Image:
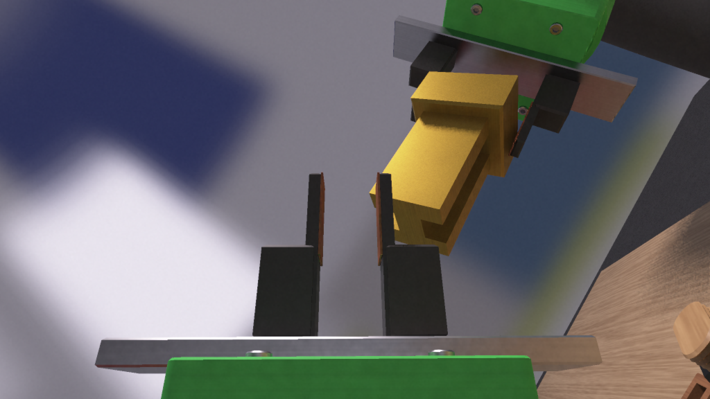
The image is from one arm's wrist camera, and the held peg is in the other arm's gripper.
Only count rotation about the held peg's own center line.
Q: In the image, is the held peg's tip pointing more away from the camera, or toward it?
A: toward
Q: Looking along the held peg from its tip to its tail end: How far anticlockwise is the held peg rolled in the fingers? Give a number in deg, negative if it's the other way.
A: 16
